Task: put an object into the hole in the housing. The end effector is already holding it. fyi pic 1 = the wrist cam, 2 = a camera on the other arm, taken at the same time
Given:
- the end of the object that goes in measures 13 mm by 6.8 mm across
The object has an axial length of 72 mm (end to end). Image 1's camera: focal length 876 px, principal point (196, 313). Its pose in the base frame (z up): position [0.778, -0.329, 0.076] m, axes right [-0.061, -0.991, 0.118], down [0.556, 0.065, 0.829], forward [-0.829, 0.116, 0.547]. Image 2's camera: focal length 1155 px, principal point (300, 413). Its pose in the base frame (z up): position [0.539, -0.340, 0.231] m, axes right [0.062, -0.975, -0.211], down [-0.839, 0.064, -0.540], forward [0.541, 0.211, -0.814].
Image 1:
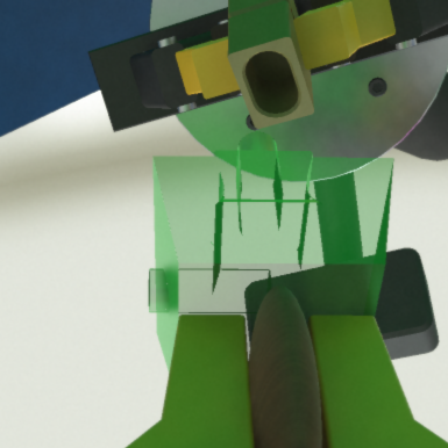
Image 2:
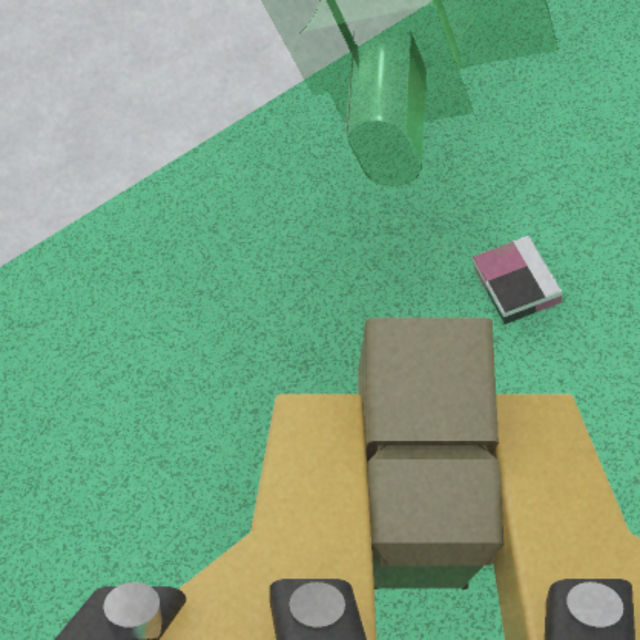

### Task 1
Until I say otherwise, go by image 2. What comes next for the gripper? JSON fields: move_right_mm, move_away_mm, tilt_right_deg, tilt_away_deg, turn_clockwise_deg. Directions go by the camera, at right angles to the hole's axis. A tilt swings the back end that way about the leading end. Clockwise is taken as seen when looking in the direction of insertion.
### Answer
{"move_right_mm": 3.3, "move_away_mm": -1.9, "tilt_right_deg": -4, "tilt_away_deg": -7, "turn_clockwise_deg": -21}
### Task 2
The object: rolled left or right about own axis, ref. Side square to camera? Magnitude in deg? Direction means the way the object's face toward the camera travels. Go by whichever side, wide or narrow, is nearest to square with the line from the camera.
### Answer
left, 19 degrees
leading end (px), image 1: (255, 162)
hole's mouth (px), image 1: (272, 85)
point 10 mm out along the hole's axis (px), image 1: (273, 117)
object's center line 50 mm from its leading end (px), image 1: (277, 366)
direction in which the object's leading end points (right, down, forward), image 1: [-0.01, -0.67, 0.74]
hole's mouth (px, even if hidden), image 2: (420, 350)
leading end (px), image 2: (384, 155)
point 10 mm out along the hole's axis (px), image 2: (417, 263)
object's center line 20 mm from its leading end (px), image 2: (392, 17)
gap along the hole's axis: 24 mm
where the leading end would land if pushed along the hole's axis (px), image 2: (389, 357)
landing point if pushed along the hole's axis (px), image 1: (253, 80)
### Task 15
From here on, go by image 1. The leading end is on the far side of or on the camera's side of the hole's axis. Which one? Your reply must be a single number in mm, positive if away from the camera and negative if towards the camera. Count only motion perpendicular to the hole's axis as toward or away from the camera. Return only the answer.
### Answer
-1
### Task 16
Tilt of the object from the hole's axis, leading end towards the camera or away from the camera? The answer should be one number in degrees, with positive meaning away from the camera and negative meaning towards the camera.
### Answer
8
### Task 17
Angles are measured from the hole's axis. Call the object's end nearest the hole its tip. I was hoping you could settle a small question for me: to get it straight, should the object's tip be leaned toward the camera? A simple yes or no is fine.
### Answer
Yes
